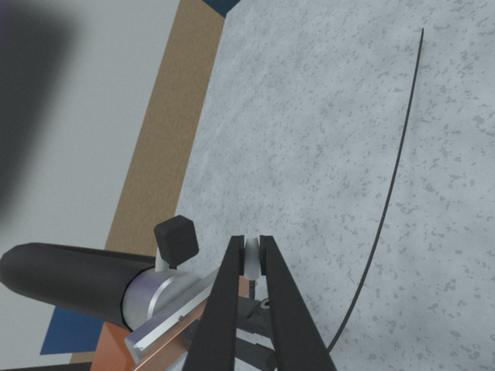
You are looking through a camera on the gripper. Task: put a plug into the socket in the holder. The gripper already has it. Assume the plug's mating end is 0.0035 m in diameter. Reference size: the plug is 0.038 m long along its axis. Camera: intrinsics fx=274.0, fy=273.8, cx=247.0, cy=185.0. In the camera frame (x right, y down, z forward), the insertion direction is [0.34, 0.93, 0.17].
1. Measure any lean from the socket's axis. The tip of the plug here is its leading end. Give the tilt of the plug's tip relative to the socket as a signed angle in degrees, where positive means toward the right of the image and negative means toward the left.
-19°

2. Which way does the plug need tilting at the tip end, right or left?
Right

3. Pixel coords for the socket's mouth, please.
(267, 303)

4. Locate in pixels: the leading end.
(252, 299)

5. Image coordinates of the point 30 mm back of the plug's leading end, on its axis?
(252, 249)

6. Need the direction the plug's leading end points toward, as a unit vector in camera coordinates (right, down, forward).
[0.00, 0.98, 0.17]

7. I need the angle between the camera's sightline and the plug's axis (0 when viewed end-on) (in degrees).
57 deg

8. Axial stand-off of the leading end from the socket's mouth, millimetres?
6.1 mm

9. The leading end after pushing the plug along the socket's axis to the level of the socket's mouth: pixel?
(255, 308)

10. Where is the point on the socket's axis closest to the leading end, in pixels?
(264, 294)
